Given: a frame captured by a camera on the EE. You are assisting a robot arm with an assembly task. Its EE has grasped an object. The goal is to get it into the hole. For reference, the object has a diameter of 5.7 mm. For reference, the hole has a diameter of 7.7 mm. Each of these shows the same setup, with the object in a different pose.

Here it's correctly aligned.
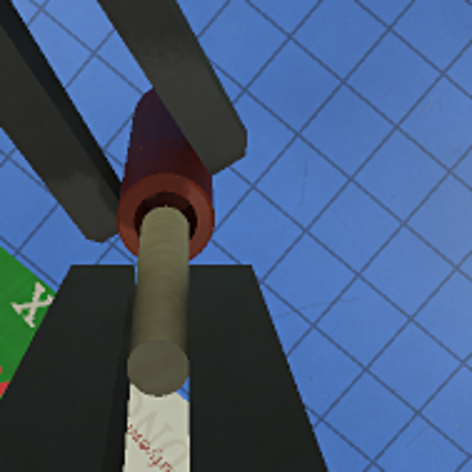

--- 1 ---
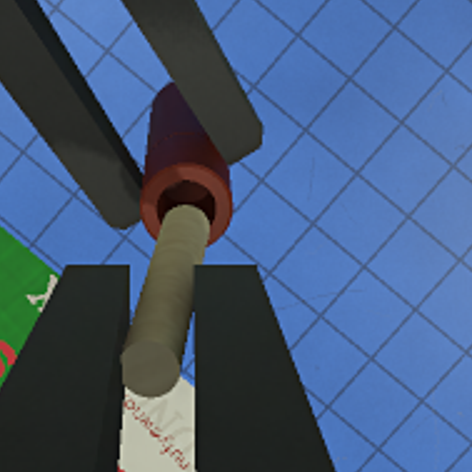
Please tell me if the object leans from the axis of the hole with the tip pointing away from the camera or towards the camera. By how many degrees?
1 deg towards
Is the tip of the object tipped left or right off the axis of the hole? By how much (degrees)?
5 deg right
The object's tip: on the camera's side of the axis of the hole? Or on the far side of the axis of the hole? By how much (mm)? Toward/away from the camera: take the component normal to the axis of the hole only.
1.4 mm to the camera's side
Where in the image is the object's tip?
(185, 227)
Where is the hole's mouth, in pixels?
(186, 208)
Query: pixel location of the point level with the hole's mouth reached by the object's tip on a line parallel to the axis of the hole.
(186, 198)

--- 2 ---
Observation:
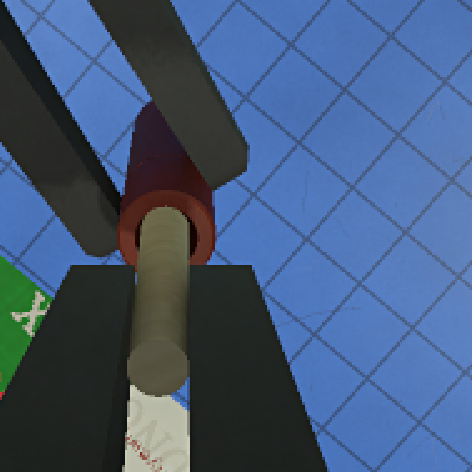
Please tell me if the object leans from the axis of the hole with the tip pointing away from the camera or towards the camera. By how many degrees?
0 deg
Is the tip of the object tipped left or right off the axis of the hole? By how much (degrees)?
0 deg
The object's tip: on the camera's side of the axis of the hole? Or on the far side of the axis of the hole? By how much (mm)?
1.5 mm to the camera's side
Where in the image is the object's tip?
(165, 229)
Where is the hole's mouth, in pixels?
(166, 238)
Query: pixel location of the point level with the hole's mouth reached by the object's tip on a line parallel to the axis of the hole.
(165, 226)

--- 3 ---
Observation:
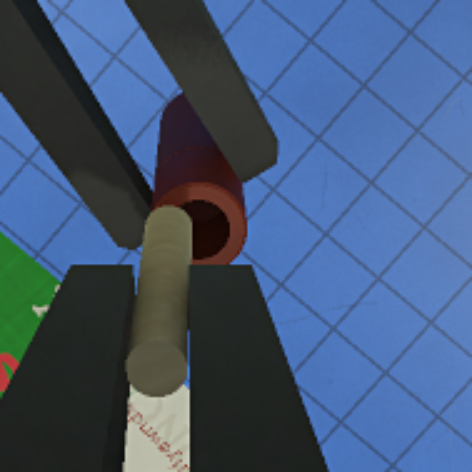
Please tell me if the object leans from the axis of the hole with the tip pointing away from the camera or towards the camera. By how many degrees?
0 deg
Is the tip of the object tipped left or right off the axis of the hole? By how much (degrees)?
1 deg right
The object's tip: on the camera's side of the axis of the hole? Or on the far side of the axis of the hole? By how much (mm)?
1.1 mm to the camera's side
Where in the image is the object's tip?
(168, 228)
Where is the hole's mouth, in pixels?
(198, 229)
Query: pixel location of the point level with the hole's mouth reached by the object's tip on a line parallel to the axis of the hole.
(169, 220)

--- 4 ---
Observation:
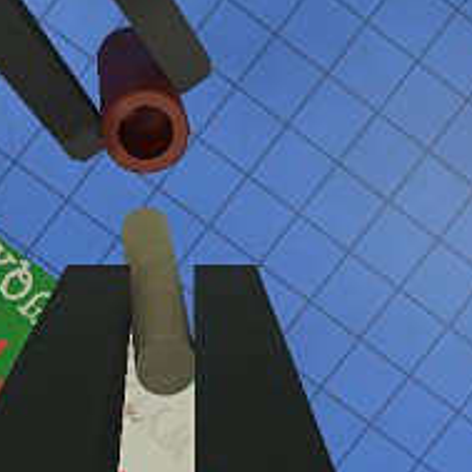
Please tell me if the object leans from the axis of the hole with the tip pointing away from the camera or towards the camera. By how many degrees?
0 deg
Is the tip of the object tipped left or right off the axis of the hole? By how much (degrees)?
0 deg
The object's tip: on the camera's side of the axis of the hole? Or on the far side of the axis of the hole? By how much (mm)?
5.4 mm to the far side
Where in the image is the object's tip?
(145, 229)
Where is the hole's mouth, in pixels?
(145, 132)
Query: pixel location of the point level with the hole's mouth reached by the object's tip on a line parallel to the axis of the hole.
(136, 172)

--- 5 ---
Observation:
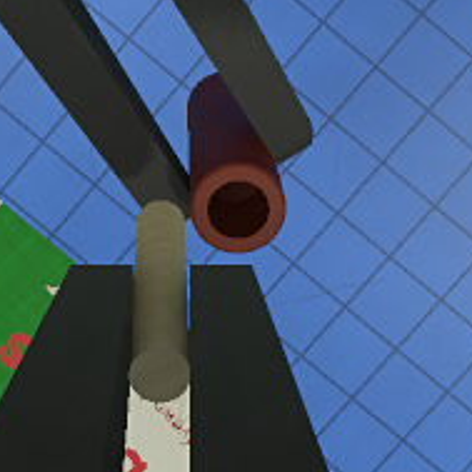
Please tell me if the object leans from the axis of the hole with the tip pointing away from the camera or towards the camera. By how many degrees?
2 deg towards
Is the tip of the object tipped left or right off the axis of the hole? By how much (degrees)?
1 deg left
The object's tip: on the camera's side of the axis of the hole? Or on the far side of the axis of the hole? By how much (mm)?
1.1 mm to the camera's side
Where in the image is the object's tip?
(160, 222)
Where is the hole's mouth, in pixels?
(238, 209)
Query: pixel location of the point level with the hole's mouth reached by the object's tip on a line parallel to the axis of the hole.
(161, 205)

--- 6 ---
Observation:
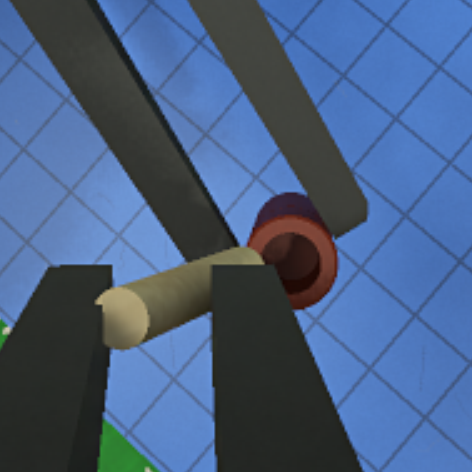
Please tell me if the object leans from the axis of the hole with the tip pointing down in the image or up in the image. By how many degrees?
0 deg
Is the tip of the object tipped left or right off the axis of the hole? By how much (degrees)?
16 deg right
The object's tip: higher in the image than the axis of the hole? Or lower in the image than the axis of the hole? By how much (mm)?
0.2 mm higher
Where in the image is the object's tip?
(242, 270)
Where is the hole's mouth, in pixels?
(290, 263)
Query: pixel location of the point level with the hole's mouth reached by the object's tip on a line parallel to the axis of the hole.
(245, 261)

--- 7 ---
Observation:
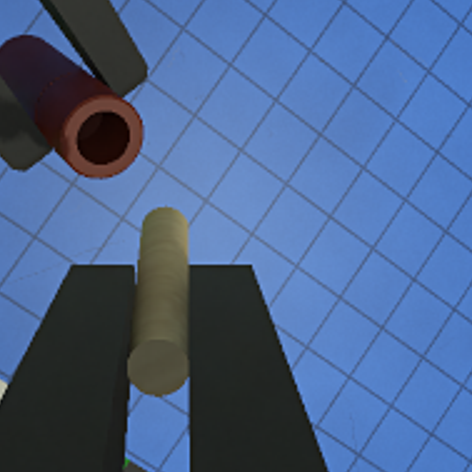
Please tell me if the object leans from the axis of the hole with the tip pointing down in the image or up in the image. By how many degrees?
0 deg
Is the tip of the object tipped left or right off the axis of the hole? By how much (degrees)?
21 deg right
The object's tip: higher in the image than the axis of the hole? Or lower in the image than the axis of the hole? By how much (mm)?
4.7 mm lower
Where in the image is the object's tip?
(165, 229)
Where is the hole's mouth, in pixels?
(103, 138)
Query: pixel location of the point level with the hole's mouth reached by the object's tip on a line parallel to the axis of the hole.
(104, 170)
